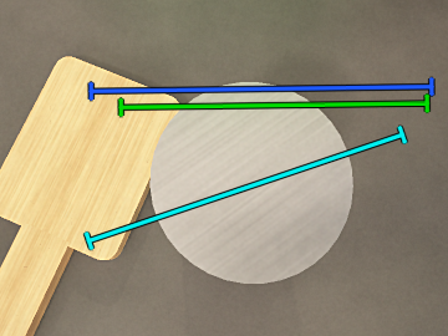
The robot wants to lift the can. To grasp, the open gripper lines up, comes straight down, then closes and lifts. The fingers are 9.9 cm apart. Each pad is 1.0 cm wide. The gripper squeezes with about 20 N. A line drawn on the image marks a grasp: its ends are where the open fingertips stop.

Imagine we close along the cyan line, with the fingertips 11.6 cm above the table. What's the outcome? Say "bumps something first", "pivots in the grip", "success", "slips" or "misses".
success
